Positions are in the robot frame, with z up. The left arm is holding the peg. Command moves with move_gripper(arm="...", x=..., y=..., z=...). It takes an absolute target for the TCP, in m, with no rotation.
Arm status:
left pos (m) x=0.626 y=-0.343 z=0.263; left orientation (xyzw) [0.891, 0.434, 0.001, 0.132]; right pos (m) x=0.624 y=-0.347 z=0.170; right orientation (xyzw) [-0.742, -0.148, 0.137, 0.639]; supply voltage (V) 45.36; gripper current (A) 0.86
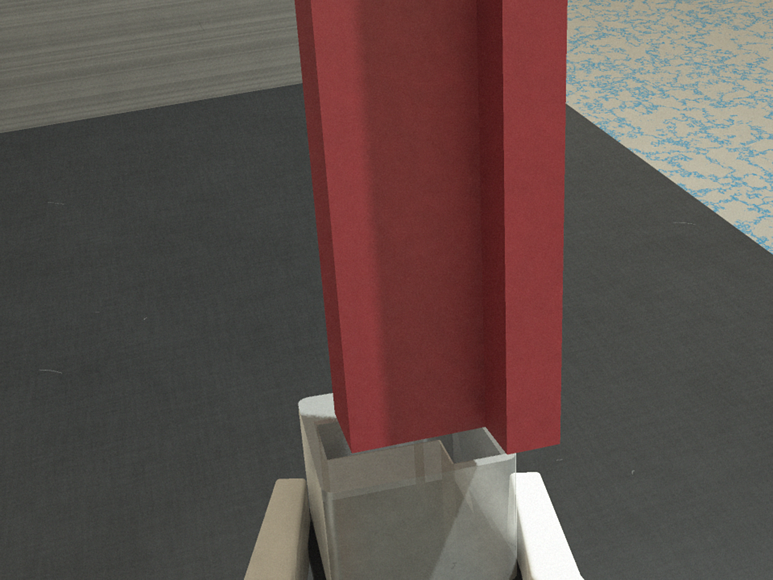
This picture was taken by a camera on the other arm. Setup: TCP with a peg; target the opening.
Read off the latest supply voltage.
45.36 V

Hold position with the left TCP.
move_gripper(arm="left", x=0.626, y=-0.343, z=0.263)
